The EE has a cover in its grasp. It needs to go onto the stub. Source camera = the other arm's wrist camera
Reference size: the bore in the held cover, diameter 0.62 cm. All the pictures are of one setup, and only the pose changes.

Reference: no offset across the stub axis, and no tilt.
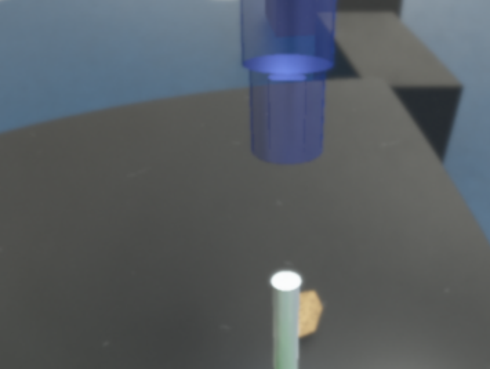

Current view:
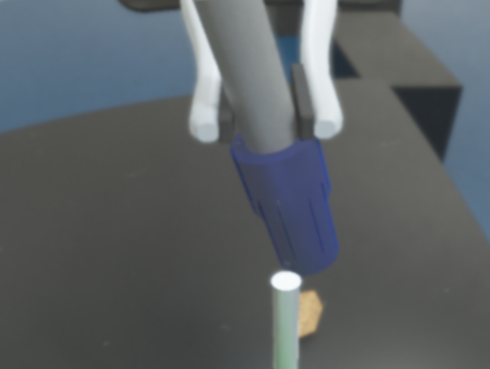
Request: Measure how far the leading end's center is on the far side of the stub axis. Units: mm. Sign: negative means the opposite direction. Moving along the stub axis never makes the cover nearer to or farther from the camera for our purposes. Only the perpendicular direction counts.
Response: 1.9
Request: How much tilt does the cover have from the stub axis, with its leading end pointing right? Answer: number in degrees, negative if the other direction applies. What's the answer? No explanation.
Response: 14
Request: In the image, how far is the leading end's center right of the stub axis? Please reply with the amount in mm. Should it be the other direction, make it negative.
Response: 4.6

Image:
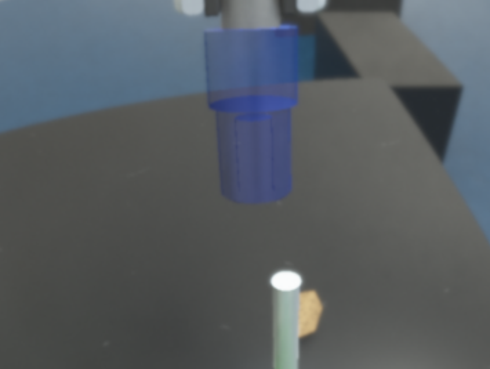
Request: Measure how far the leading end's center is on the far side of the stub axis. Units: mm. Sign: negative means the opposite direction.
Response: -2.6
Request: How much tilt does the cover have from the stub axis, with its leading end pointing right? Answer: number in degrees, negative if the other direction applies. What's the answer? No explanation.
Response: 1
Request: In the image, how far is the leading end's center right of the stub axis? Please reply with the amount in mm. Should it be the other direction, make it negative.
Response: -5.5

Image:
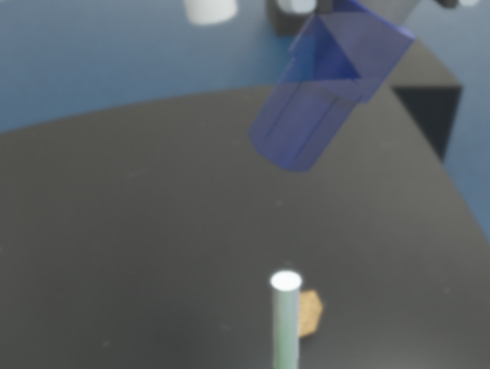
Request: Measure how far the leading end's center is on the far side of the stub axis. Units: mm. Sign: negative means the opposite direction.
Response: -1.8
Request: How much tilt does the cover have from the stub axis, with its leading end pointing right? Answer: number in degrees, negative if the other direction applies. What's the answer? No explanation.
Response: -29
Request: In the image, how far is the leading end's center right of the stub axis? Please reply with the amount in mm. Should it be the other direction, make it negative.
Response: -1.2

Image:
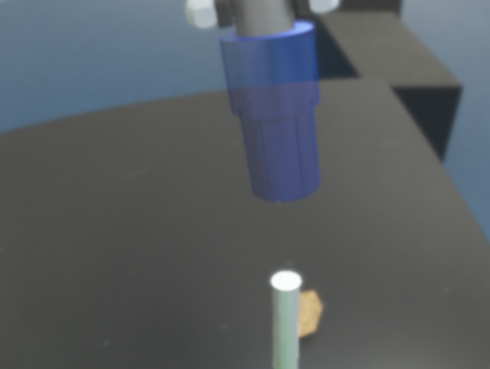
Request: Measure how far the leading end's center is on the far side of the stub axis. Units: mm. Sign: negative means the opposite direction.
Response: 0.0
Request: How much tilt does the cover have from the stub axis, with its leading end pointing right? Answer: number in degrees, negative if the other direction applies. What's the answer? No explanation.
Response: 7
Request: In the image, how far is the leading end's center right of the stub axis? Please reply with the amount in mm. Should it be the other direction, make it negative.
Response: -0.1

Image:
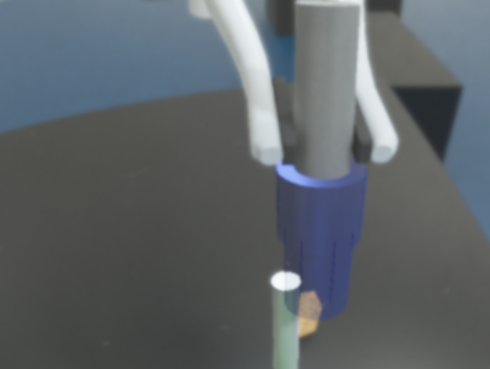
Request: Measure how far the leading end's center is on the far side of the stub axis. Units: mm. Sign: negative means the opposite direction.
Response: -6.6
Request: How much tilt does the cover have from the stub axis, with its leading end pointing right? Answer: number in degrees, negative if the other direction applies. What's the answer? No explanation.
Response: 0
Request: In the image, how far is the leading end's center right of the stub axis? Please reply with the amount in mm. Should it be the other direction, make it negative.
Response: 6.0
